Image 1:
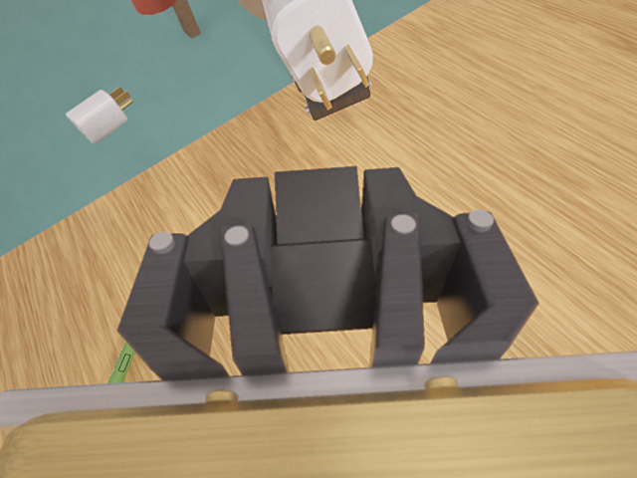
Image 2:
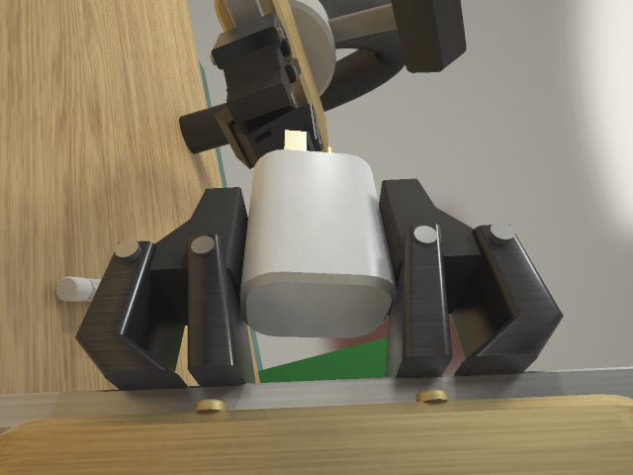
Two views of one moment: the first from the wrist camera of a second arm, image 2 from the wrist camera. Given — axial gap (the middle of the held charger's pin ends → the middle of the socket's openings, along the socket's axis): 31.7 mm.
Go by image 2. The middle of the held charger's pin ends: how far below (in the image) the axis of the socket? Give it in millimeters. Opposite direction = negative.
-6.9

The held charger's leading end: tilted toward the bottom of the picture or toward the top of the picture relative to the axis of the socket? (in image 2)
Up

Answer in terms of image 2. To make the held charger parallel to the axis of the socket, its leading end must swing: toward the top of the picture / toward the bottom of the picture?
Down

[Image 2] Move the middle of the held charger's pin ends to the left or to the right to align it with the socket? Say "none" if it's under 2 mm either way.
Right

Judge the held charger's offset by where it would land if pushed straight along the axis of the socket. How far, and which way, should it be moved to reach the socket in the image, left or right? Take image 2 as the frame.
3.8 mm right

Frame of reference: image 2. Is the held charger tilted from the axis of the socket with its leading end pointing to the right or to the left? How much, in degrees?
Right, 25°

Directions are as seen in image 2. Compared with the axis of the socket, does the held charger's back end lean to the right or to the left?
Left

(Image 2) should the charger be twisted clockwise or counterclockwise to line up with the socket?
counterclockwise

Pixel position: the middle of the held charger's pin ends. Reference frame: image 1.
(337, 75)

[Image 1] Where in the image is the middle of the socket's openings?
(316, 183)

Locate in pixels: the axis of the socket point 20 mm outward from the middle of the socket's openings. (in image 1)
(311, 113)

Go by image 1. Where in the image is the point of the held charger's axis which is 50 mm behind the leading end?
(307, 13)

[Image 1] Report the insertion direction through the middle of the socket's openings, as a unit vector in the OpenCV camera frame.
[0.06, 0.98, -0.17]

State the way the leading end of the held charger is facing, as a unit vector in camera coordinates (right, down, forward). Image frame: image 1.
[0.17, 0.74, -0.65]

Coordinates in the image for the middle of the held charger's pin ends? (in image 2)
(309, 151)

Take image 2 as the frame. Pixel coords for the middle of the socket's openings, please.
(280, 144)

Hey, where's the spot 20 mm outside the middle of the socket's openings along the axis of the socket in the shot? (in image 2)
(303, 159)

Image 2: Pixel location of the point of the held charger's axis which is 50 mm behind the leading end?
(315, 282)

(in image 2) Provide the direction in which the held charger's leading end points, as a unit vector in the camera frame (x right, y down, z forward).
[-0.03, -0.76, 0.65]

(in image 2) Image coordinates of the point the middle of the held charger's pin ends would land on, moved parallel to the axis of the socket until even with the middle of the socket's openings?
(270, 127)

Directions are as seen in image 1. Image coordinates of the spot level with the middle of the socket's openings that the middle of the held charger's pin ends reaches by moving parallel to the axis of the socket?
(346, 183)
